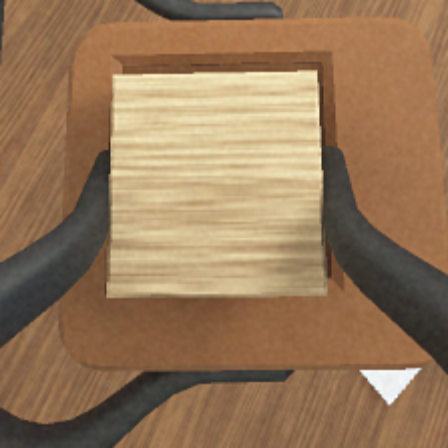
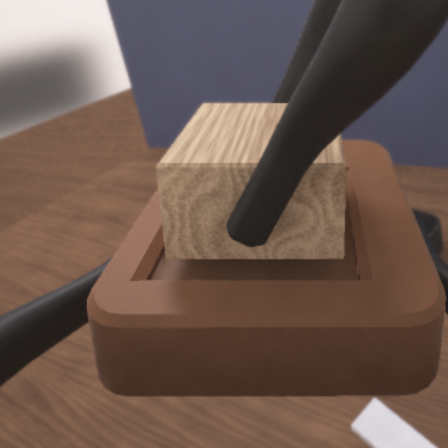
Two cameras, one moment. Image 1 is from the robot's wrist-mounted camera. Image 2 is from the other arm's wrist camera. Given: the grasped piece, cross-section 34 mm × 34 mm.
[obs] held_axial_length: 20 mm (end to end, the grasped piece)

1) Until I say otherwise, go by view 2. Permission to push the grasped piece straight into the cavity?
Yes. It's lined up and straight, so guide it straight in.
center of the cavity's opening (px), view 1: (222, 168)
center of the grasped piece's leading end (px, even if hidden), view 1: (222, 168)
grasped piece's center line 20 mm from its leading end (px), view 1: (215, 180)
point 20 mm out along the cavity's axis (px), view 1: (215, 180)
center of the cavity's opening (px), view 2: (264, 211)
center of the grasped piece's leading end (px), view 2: (264, 210)
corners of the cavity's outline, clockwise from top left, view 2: (198, 170), (344, 170), (360, 272), (145, 272)
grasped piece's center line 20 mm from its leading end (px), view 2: (261, 130)
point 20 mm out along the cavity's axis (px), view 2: (261, 130)
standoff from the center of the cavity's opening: 0 mm
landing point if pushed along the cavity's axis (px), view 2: (264, 211)
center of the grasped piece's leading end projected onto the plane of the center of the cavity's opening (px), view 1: (222, 168)
